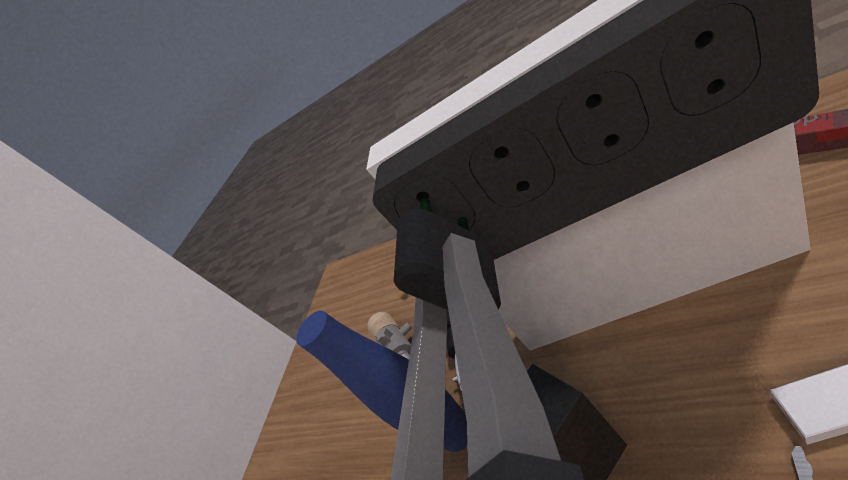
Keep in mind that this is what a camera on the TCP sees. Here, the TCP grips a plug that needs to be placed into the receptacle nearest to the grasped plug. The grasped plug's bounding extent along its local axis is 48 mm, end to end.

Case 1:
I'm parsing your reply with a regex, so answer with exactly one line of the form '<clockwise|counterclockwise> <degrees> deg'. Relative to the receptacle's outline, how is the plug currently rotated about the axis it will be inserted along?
counterclockwise 24.1 deg
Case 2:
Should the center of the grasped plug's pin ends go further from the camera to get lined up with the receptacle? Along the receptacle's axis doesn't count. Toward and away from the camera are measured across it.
yes
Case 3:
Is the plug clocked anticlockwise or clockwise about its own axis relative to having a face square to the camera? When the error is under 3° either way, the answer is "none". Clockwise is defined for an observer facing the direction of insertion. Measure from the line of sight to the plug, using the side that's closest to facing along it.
clockwise
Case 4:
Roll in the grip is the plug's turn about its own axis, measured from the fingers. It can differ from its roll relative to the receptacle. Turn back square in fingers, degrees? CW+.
-8.3°
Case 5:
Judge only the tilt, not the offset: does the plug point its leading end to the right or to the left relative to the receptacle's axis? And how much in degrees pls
0.0°
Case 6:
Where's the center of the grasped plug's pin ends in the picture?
[444, 211]
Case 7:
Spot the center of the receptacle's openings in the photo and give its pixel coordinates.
[435, 211]
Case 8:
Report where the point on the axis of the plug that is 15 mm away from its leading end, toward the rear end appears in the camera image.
[445, 234]
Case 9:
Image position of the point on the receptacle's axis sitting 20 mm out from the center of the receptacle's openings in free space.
[436, 242]
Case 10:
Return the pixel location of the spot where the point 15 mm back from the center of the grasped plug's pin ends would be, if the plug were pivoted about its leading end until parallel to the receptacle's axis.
[445, 234]
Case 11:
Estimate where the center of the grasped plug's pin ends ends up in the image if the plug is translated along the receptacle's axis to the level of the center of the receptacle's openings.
[443, 207]
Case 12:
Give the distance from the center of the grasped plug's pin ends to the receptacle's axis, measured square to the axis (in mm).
4.5 mm
